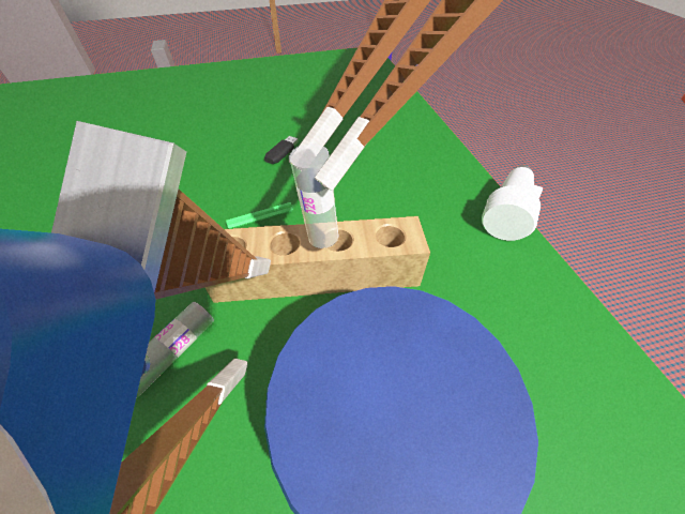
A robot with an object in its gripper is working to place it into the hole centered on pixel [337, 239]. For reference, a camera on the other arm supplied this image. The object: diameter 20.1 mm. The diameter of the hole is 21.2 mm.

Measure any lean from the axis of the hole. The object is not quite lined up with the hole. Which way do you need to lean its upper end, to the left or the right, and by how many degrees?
To the right, 4.0°
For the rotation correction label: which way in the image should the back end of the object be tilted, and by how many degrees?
Right, 4.0°
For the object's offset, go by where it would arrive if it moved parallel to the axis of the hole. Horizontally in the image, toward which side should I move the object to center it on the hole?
The right.
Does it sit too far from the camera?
No.
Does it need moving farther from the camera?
Yes.
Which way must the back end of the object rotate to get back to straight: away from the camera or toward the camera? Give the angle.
Away from the camera, 2.0°
